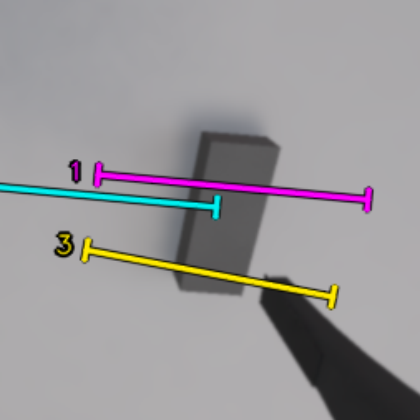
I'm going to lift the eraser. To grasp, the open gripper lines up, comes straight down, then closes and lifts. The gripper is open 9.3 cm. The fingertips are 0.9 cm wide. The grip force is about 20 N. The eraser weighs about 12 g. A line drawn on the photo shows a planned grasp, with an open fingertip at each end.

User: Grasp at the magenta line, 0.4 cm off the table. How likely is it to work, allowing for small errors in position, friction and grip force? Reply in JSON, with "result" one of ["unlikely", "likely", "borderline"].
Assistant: {"result": "likely"}
